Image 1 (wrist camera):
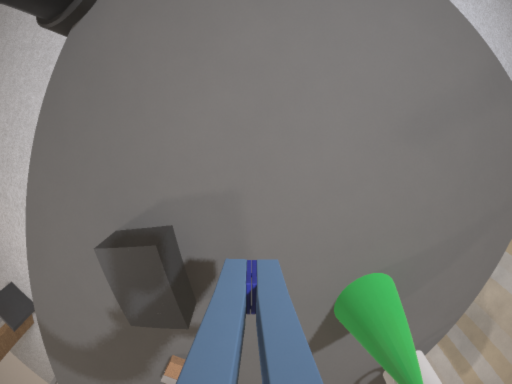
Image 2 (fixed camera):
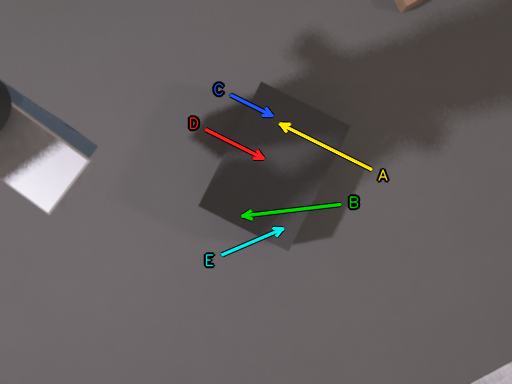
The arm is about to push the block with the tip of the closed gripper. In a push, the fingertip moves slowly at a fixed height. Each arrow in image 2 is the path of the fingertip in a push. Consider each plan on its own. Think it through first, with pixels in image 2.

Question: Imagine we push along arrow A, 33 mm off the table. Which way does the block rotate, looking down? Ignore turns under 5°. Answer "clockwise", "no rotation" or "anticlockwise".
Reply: Center of mass: [273, 168]
Path: [371, 169] to [280, 124]
Looking along the push, its line passes 25 mm right of the center of mass.
Pushing on the right turns it counterclockwise.
Answer: anticlockwise

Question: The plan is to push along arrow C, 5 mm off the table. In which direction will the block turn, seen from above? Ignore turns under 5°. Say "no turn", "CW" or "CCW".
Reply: Center of mass: [273, 168]
Path: [231, 95] to [271, 115]
Looking along the push, its line passes 33 mm left of the center of mass.
Pushing on the left turns it clockwise.
Answer: CW

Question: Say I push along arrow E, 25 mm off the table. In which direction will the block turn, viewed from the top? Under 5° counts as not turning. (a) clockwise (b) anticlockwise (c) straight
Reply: Center of mass: [273, 168]
Path: [222, 254] to [282, 228]
Looking along the push, its line passes 38 mm right of the center of mass.
Pushing on the right turns it counterclockwise.
Answer: b
